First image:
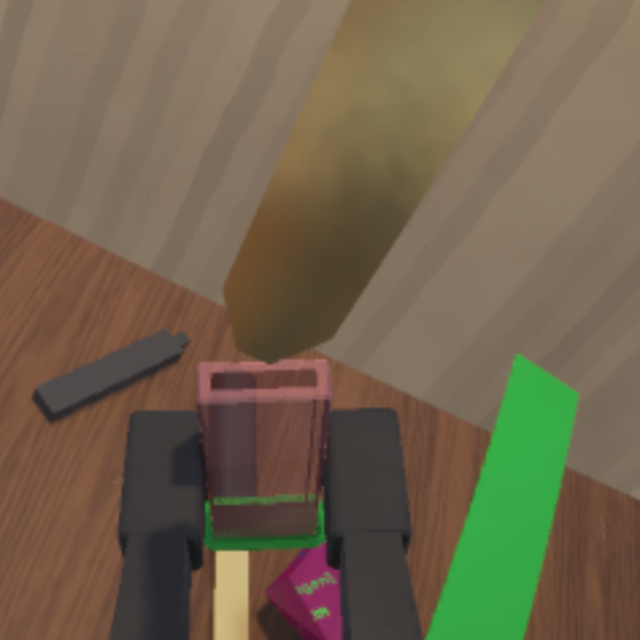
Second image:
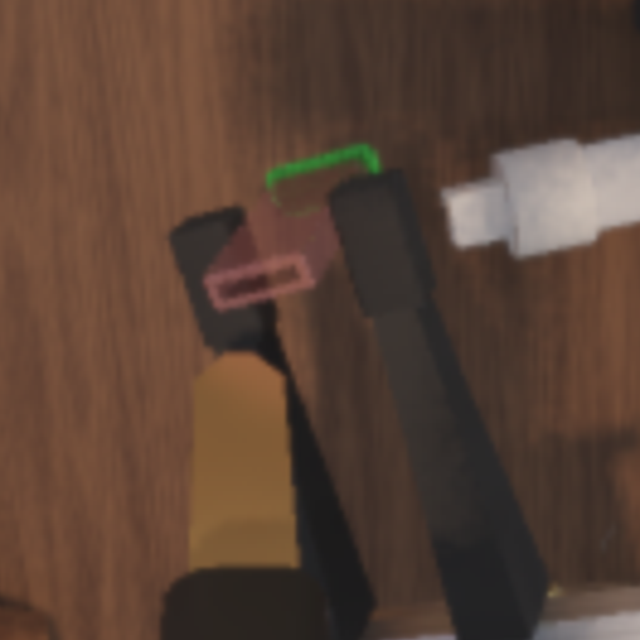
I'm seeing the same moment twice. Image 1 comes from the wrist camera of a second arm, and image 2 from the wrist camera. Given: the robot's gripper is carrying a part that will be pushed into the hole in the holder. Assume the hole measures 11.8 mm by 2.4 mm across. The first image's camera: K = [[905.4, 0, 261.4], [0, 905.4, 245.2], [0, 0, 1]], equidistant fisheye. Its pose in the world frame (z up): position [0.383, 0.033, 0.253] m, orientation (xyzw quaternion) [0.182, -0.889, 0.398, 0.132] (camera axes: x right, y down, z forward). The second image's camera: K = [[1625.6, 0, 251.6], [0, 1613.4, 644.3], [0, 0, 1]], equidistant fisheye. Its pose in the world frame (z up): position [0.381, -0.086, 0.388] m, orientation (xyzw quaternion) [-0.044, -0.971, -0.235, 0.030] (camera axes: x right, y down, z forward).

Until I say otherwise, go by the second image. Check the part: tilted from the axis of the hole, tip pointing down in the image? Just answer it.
yes
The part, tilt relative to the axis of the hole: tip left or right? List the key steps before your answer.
Tip at (238, 356)
50 mm back along its center line: (243, 557)
If it were straight, that would be at (104, 574)
The difference has a component of 135.3 px right
At about 9.48 px/mm, that's 135.3 / 9.48 = 14.3 mm
Its back end leans asin(14.3 / 50) = 17° that way, so its tip points left
Answer: left
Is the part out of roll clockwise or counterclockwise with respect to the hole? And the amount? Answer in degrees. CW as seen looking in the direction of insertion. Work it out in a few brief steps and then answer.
Across its tip, its midline runs from (224, 356) to (252, 356)
Matched to the hole, that would run from (225, 361) to (251, 351)
So it's rolled about 20° clockwise
Answer: 20° clockwise
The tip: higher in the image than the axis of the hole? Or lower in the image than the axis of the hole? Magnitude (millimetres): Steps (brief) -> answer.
Tip at (238, 356), hole at (257, 283)
Gap along the axis ≈ 11.9 mm
Pushed straight in, it lands at (263, 316)
Its miss has a component of 32.9 px down in the image
Scale that way ≈ 6.7 px/mm
Offset = 32.9 / 6.7 = 4.9 mm
Answer: 4.9 mm lower
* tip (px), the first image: (254, 354)
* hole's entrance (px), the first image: (263, 379)
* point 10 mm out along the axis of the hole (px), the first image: (263, 325)
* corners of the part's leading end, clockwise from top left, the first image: (238, 344), (272, 359), (270, 365), (236, 349)
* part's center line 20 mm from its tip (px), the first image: (325, 224)
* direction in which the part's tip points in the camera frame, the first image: [-0.29, 0.61, 0.74]
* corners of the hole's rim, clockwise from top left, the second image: (214, 285), (294, 265), (301, 281), (221, 301)
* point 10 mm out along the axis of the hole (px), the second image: (236, 315)
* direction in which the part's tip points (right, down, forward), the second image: [-0.02, -0.56, 0.83]
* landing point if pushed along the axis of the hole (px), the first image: (255, 417)
